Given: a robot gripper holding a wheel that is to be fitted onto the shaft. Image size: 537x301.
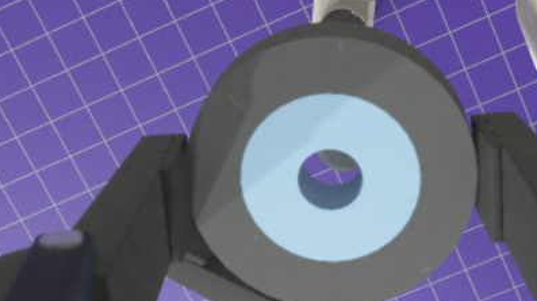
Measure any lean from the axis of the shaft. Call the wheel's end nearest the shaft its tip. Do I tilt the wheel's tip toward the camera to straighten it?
No.

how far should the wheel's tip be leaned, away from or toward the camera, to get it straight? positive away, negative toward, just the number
+3°

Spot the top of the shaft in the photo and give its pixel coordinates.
(344, 147)

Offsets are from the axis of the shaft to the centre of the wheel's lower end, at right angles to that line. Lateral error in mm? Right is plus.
-1.9 mm

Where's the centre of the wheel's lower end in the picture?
(333, 156)

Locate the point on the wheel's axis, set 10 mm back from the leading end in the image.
(330, 177)

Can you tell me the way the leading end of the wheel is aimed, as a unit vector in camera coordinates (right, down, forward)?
[0.04, -0.37, 0.93]

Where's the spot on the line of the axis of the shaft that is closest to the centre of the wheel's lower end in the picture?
(344, 161)

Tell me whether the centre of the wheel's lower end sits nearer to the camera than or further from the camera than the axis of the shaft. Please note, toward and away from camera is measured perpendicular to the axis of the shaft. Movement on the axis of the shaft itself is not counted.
Nearer

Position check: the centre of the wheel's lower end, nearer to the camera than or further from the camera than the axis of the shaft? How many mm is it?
Nearer, 1.0 mm

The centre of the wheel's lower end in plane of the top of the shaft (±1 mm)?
No

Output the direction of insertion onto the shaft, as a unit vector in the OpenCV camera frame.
[0.01, -0.32, 0.95]

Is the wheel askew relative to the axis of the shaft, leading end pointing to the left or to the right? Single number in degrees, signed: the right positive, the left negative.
2

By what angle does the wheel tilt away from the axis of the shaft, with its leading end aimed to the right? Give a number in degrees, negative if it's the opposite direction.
2

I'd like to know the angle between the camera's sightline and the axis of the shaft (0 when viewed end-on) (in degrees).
17 degrees

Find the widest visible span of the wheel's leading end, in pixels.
275 px

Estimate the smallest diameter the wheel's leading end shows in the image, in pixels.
257 px

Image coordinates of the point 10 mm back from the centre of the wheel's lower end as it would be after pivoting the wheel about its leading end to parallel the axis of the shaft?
(332, 174)

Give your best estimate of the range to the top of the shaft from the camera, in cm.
18.5 cm

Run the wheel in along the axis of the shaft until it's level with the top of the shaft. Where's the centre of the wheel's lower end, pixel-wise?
(333, 141)
